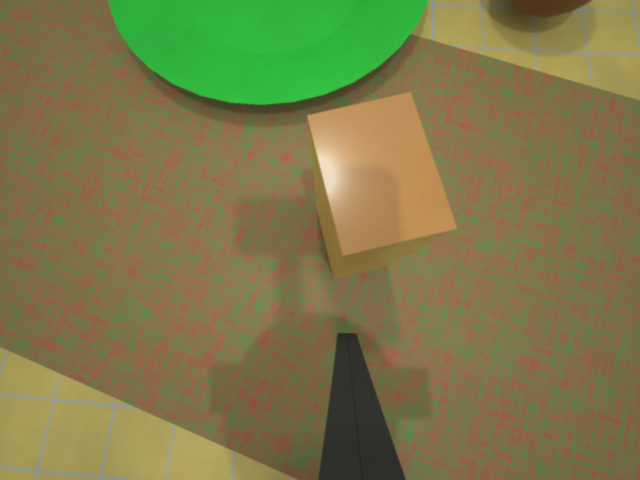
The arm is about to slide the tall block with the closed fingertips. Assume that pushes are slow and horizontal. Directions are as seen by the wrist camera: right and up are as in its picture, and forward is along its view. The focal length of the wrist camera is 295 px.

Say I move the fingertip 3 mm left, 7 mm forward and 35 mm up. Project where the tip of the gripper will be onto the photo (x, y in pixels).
(338, 264)

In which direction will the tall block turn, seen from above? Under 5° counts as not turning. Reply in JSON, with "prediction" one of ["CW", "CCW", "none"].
{"prediction": "CW"}
